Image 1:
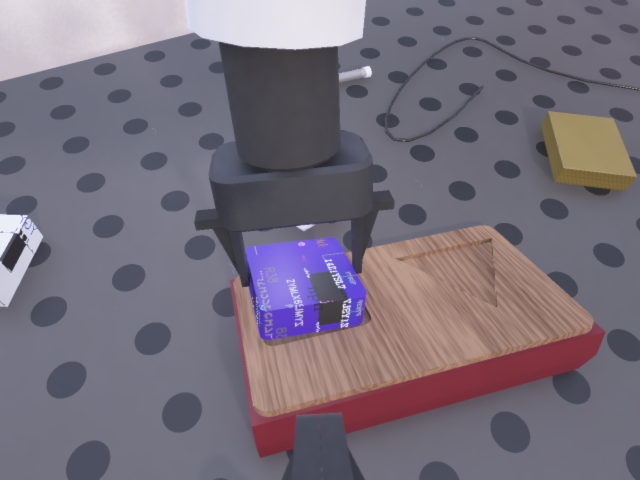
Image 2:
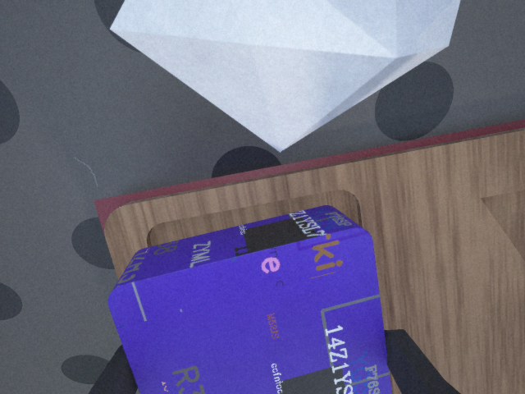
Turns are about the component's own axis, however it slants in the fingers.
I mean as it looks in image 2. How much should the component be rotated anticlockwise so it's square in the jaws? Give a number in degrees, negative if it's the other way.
-9

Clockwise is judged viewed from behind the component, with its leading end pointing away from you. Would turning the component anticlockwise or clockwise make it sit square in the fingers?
clockwise

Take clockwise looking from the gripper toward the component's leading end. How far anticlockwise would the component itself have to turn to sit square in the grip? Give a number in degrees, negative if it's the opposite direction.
-9

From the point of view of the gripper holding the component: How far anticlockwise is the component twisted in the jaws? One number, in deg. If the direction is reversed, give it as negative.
9
